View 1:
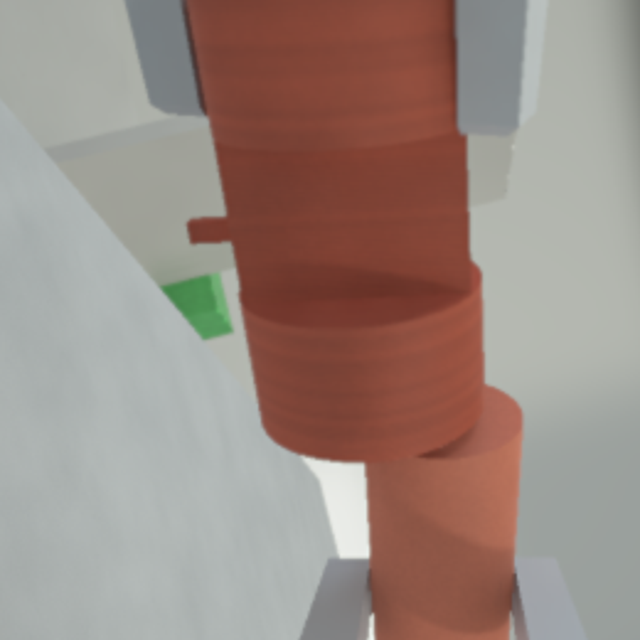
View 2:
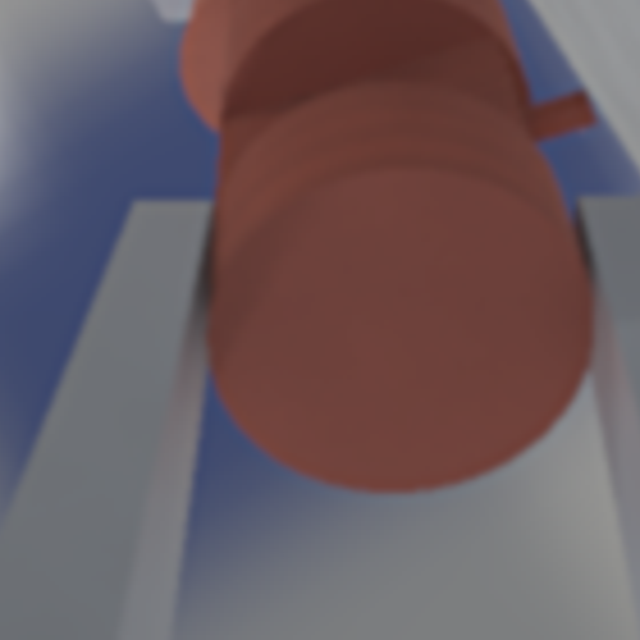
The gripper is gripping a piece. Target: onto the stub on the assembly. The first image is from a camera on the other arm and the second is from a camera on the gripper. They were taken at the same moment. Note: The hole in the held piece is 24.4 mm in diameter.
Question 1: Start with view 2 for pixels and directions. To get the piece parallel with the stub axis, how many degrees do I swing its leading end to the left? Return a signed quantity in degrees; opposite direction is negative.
-3
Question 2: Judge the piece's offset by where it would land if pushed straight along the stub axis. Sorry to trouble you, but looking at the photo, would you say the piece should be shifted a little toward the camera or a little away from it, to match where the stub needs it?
away
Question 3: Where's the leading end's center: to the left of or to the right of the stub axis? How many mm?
10.1 mm right
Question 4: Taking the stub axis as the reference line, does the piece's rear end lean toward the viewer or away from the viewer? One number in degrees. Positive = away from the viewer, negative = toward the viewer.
0
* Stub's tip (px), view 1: (442, 415)
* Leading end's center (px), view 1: (373, 404)
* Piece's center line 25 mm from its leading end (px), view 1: (356, 240)
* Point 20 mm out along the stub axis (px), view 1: (443, 288)
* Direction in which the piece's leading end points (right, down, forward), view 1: [0.05, 0.86, 0.51]
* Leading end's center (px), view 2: (368, 54)
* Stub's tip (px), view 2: (281, 65)
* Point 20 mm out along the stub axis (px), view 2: (271, 147)
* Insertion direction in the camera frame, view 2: [0.00, -0.40, 0.92]
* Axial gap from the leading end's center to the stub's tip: 1.0 mm
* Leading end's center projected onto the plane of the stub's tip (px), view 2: (368, 50)
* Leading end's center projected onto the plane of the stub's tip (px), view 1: (373, 410)
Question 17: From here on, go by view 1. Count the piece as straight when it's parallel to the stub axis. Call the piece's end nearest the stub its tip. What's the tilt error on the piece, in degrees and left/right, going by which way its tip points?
3° right
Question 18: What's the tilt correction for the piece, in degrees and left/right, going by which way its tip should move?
3° left
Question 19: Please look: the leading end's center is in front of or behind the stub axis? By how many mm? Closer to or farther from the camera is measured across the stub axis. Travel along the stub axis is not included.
1.8 mm behind
